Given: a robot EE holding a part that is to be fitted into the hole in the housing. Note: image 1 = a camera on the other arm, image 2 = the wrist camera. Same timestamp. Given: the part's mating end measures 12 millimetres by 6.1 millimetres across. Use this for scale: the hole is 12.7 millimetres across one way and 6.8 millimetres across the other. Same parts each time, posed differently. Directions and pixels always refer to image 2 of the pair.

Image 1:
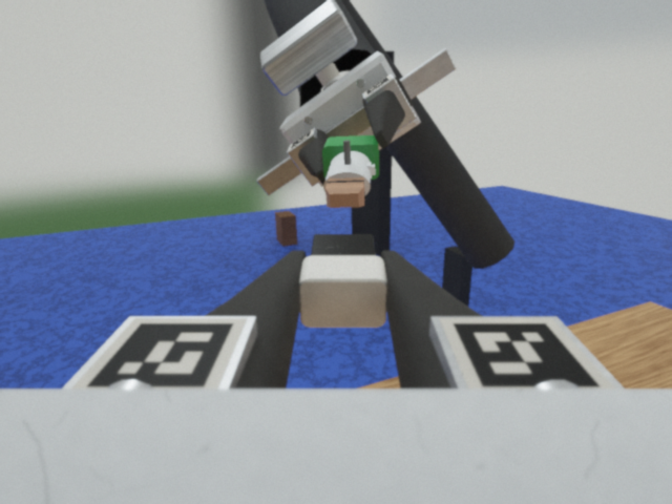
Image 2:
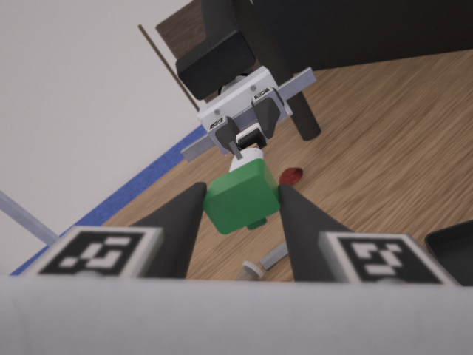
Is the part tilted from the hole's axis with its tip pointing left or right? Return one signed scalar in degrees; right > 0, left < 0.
3.2
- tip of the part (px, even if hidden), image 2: [248, 151]
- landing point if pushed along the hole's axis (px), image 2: [248, 140]
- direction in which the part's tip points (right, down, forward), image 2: [0.07, -0.39, 0.92]

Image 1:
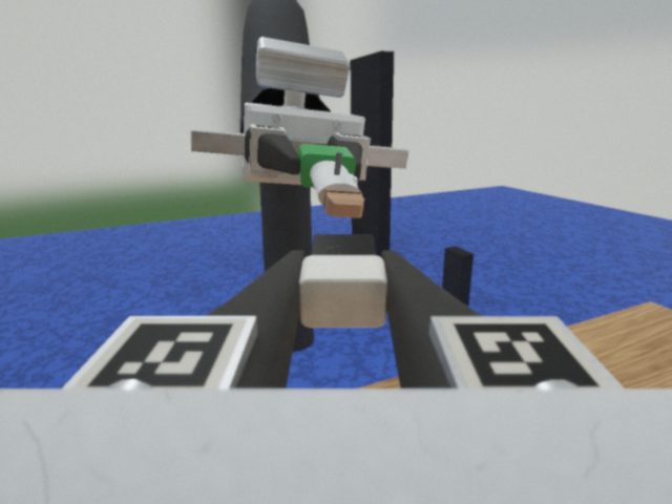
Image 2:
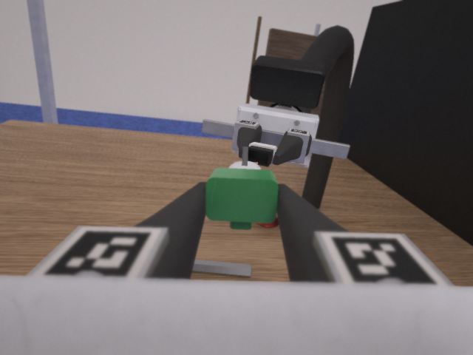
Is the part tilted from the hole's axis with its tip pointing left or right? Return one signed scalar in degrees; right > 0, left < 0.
-10.4
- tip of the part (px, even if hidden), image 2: [245, 166]
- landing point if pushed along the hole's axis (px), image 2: [255, 158]
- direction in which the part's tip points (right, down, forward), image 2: [0.04, -0.23, 0.97]

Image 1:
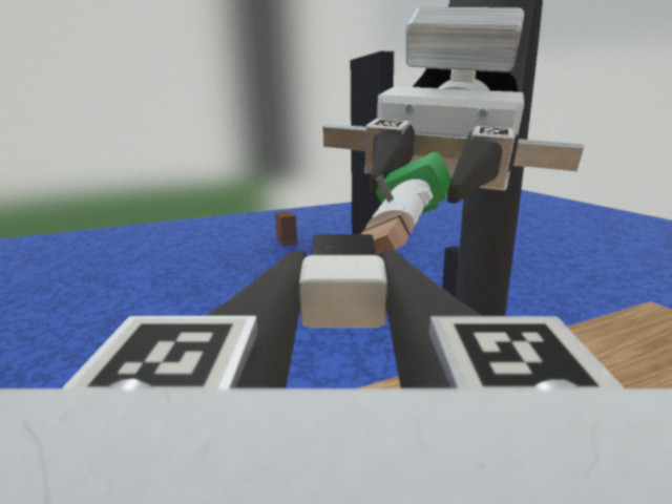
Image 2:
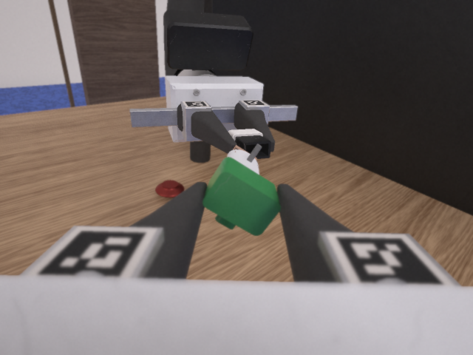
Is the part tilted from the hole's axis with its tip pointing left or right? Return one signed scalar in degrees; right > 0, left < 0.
20.4
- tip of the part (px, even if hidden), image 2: [243, 154]
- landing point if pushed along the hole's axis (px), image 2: [241, 153]
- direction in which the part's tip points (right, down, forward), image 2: [0.01, -0.36, 0.93]
